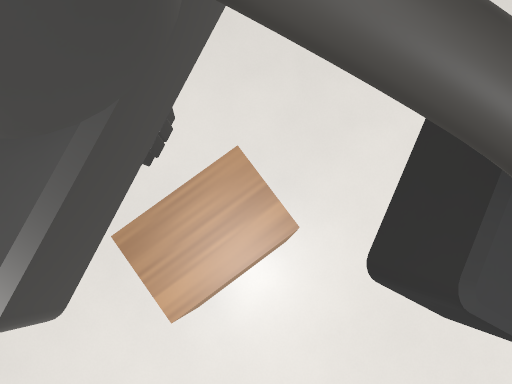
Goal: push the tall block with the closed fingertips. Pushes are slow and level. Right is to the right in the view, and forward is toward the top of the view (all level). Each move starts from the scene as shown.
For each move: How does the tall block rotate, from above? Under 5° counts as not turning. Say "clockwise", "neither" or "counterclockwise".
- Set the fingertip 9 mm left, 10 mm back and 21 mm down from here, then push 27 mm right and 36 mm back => counterclockwise
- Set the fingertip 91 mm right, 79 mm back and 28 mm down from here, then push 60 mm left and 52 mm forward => counterclockwise
